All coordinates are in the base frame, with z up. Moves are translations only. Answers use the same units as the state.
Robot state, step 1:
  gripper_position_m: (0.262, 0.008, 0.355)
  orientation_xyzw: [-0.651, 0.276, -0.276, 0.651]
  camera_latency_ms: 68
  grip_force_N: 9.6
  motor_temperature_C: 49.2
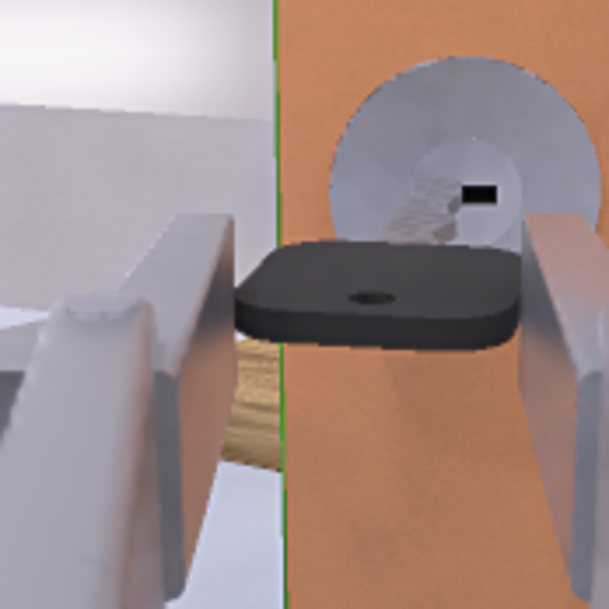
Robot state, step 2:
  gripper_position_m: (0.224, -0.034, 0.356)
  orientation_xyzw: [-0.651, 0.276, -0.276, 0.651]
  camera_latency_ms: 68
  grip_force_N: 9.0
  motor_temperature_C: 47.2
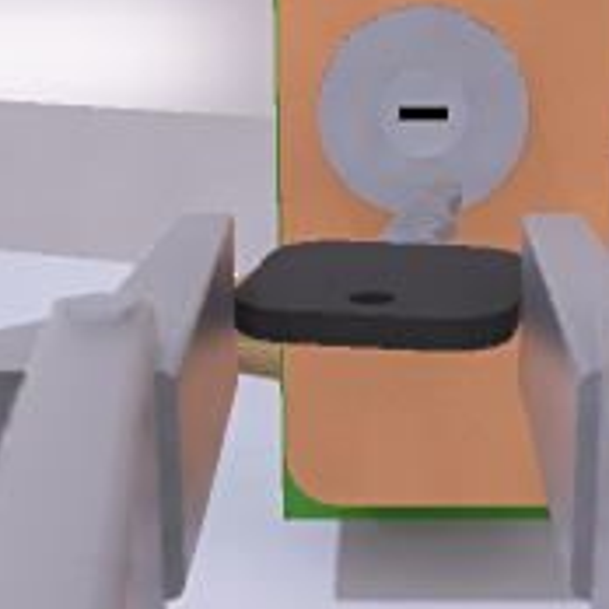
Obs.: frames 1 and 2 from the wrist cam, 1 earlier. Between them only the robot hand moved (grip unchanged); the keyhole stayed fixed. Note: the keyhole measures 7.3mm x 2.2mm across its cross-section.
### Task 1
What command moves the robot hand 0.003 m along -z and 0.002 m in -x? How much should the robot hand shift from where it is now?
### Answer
(-0.002, 0.000, -0.003)
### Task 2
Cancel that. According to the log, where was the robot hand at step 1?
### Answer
(0.262, 0.008, 0.355)
